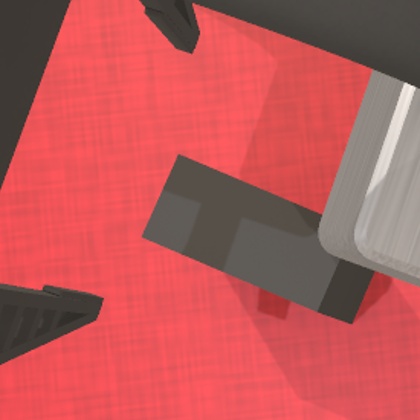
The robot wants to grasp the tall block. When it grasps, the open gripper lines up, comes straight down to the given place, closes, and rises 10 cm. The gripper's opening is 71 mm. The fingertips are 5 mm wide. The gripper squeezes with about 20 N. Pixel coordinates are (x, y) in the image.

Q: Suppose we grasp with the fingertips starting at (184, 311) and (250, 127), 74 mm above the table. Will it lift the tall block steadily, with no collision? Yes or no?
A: Yes
